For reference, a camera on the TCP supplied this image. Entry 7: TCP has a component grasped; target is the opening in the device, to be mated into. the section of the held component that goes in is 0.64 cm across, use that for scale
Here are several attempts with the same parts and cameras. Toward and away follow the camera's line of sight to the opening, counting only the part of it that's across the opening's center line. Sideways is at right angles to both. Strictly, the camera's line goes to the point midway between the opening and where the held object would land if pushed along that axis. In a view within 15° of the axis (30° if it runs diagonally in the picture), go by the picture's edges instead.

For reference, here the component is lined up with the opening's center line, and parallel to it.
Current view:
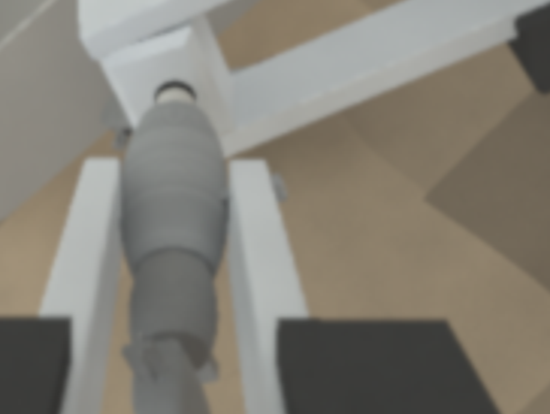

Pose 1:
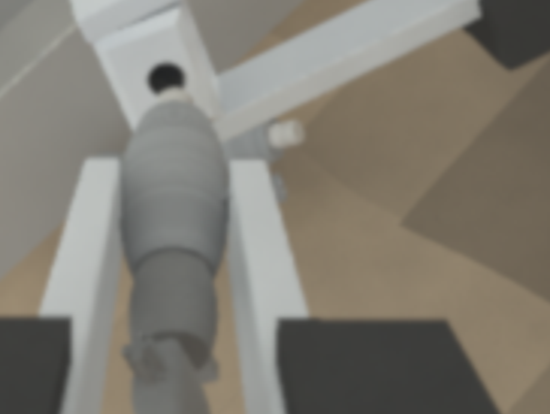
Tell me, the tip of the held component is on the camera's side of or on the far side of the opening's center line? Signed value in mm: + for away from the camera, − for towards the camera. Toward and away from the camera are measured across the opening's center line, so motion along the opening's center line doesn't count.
-1
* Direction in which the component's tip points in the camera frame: [0.01, -0.67, 0.74]
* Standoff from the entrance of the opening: 12 mm

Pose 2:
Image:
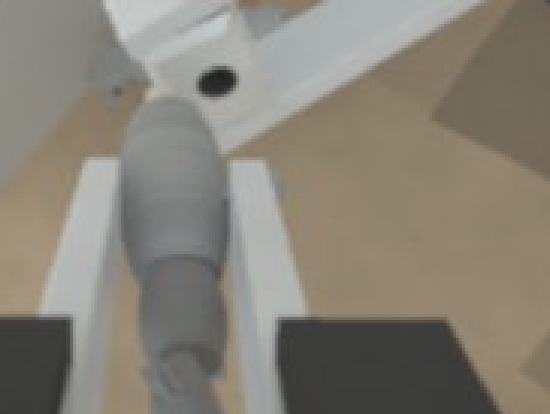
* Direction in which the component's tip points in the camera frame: [-0.05, -0.72, 0.69]
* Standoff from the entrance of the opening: 1 mm

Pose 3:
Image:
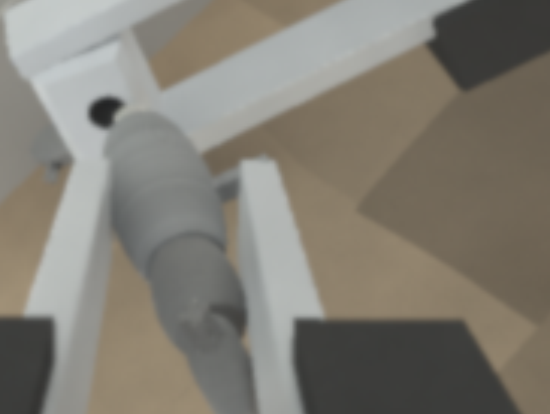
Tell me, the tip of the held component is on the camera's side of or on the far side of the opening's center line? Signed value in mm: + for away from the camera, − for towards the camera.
1
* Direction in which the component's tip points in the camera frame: [-0.22, -0.56, 0.80]
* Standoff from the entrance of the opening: 1 mm

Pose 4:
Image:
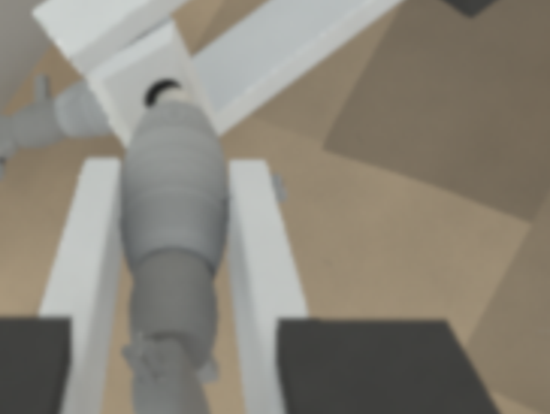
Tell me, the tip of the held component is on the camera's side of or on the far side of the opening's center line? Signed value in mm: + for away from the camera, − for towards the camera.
2
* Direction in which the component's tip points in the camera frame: [0.01, -0.67, 0.74]
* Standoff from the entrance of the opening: 1 mm

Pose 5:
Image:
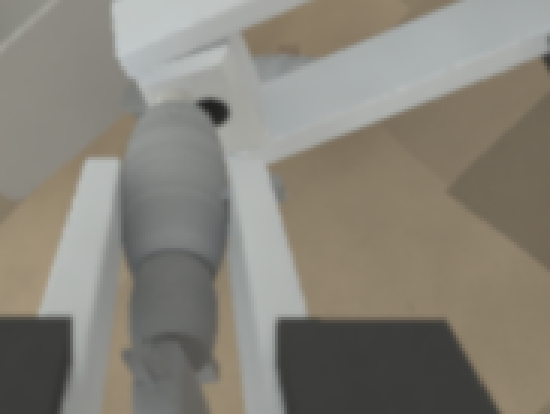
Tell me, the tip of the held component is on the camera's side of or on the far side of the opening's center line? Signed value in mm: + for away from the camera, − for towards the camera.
-3
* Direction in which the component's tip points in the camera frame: [0.01, -0.68, 0.73]
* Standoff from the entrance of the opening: 0 mm

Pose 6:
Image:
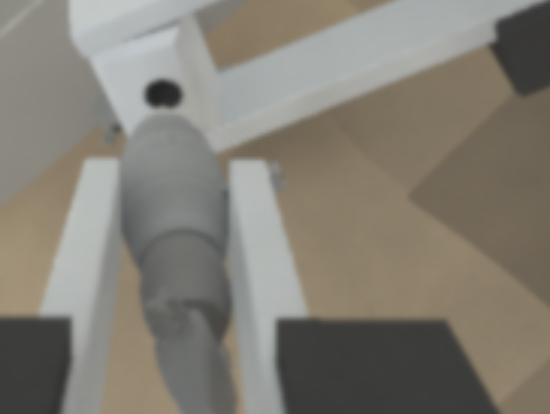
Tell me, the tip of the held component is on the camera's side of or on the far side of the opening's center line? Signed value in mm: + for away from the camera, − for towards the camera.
2
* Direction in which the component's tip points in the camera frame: [-0.07, -0.54, 0.84]
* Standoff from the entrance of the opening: 5 mm

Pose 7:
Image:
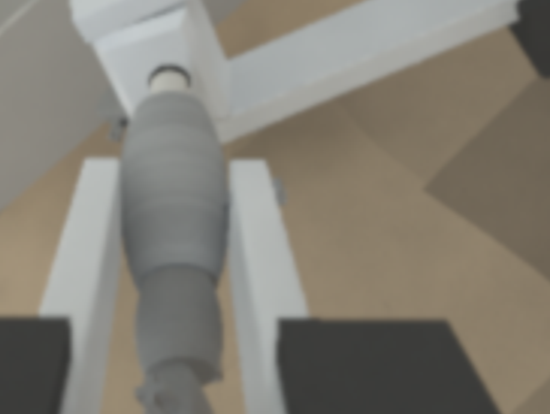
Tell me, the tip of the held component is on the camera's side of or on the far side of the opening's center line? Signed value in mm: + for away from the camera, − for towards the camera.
0
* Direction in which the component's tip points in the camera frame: [-0.03, -0.78, 0.62]
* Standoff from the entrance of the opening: 1 mm
